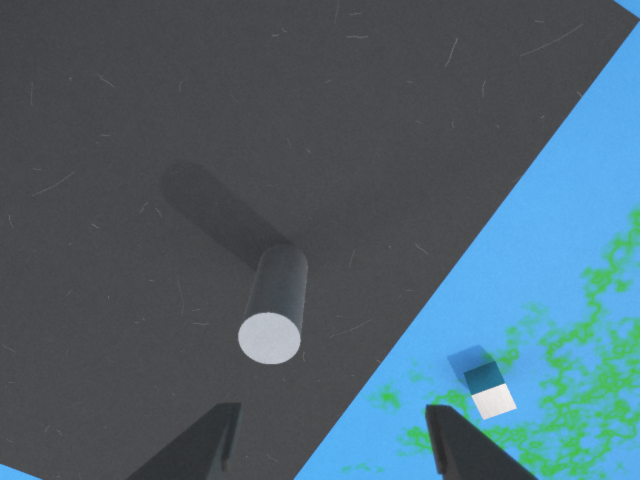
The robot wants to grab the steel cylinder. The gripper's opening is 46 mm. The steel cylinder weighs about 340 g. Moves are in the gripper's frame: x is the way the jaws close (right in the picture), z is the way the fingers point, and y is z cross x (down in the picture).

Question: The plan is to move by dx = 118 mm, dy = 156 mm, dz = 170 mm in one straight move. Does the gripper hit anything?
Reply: Yes

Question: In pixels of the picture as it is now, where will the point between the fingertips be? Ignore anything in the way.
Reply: (508, 409)

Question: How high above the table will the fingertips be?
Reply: -9 mm
